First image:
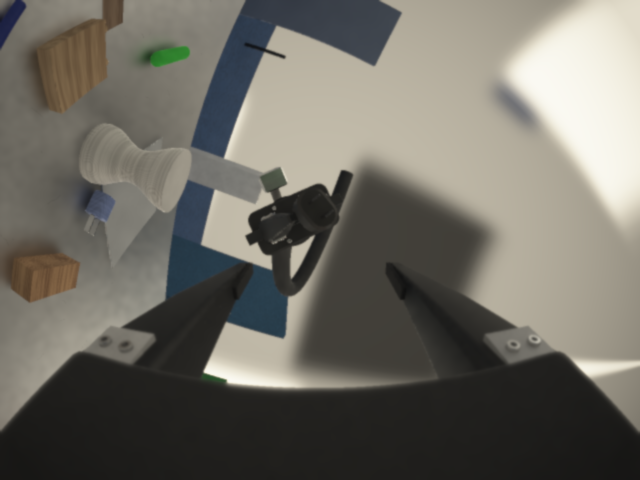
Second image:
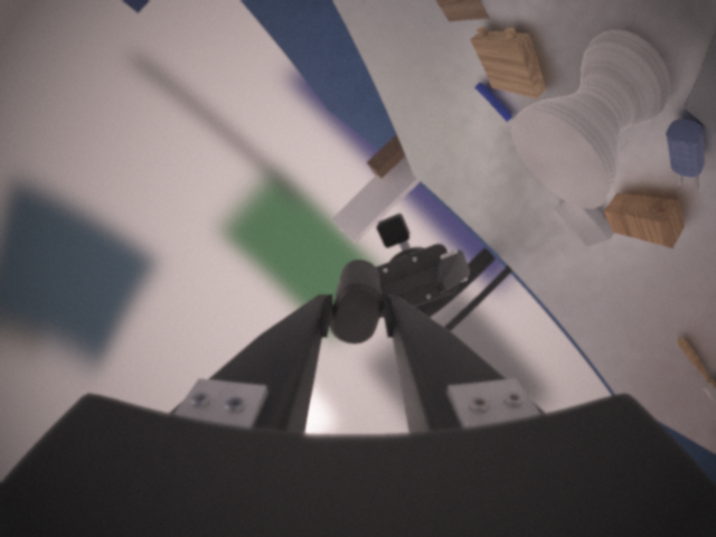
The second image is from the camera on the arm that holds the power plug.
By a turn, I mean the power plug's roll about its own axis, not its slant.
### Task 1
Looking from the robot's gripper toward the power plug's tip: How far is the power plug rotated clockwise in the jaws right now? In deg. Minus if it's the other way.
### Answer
15
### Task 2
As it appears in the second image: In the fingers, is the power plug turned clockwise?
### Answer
yes
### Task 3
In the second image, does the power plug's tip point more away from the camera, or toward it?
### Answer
away
